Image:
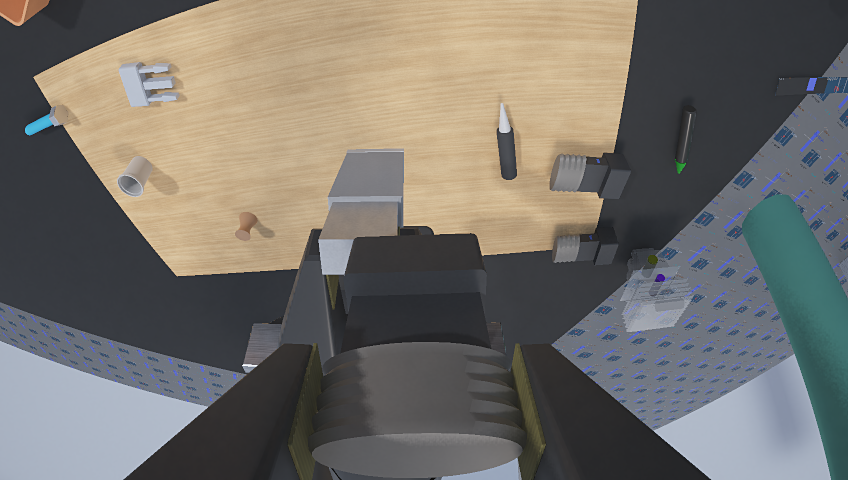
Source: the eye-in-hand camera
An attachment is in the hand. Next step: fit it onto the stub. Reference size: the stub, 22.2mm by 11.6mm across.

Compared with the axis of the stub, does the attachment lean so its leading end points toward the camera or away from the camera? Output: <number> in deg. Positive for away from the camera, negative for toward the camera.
-1
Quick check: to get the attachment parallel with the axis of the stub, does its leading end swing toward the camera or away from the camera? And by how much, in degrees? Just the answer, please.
Away, 1°
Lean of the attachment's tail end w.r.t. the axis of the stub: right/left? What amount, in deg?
Left, 1°
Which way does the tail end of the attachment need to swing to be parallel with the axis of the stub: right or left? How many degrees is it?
Right, 1°
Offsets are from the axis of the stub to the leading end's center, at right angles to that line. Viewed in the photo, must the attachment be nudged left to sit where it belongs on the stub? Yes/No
Yes
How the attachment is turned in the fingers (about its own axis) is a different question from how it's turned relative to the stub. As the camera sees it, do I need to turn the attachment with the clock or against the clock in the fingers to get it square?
with
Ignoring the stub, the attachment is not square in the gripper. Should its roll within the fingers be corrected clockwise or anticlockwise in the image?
Clockwise
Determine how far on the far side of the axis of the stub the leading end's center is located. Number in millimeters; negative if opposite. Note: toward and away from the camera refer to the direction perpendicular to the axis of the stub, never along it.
-2
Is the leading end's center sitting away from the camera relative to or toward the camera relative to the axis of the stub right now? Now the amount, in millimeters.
Toward, 2 mm
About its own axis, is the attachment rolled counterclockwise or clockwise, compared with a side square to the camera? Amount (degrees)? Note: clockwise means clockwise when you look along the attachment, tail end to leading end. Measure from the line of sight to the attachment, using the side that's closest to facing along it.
Counterclockwise, 2°
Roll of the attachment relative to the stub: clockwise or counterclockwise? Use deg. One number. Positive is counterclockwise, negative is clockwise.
+2
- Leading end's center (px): [416, 270]
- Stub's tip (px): [358, 257]
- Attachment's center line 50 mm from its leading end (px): [416, 415]
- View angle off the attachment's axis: 32°
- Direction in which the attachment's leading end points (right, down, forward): [-0.01, -0.47, 0.88]
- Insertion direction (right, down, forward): [-0.04, -0.45, 0.89]
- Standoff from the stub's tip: 8 mm
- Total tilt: 2°
